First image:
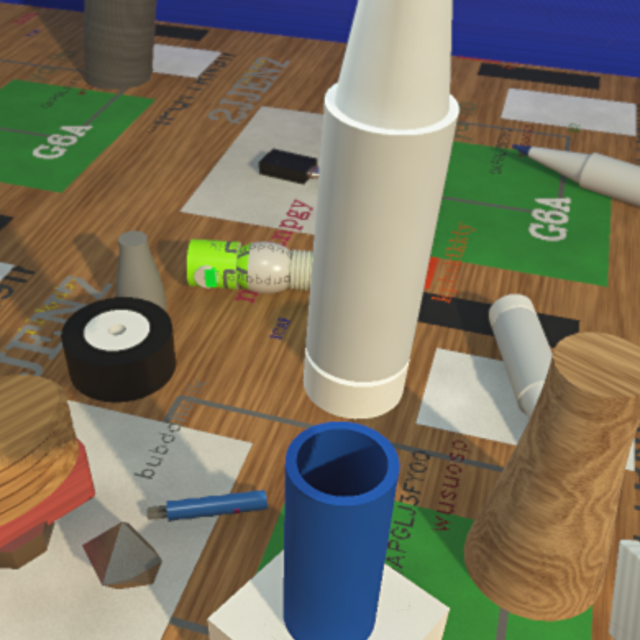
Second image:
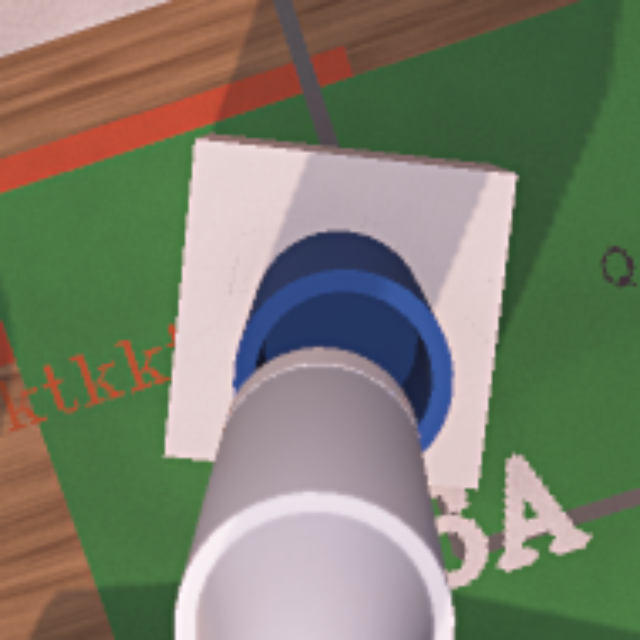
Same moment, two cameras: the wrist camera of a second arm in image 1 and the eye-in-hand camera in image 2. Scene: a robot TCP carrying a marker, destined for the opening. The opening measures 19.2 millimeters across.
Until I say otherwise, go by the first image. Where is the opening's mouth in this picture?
x=342, y=461
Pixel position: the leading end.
x=352, y=386
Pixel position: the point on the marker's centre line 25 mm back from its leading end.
x=367, y=277
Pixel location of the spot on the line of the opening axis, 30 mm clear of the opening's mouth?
x=351, y=350
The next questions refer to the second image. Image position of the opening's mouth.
x=343, y=379
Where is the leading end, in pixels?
x=320, y=441
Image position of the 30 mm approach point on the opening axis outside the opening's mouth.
x=347, y=429
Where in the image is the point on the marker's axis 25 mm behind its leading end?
x=318, y=510
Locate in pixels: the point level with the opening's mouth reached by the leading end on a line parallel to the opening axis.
x=320, y=400
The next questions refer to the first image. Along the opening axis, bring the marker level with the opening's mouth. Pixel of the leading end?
x=344, y=473
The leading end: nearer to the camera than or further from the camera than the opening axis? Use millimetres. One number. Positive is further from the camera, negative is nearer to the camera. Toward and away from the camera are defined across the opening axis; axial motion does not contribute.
-3.2
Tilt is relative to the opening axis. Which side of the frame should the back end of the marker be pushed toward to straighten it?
Left
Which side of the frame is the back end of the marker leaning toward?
Right
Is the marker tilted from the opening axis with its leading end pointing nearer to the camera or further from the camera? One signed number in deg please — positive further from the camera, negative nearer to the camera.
2
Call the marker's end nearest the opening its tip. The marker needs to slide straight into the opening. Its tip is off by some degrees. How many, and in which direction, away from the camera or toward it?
2 degrees, away from the camera.
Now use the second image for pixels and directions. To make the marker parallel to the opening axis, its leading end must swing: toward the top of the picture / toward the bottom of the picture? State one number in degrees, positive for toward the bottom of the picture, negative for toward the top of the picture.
2
